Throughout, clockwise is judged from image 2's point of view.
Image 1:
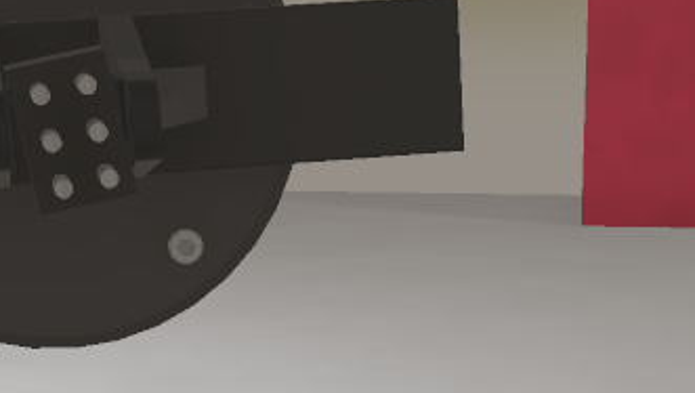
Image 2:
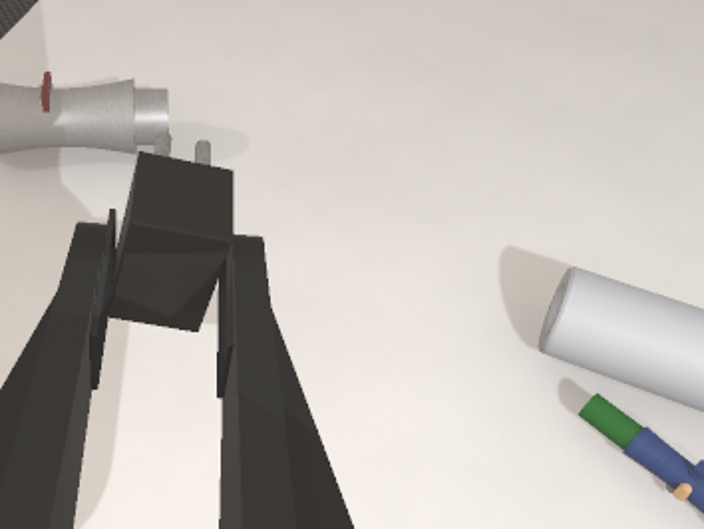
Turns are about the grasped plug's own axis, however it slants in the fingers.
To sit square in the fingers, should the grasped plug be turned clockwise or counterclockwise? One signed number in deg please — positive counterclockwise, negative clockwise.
8.5

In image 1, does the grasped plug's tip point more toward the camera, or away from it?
toward

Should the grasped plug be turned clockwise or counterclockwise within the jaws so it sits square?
counterclockwise
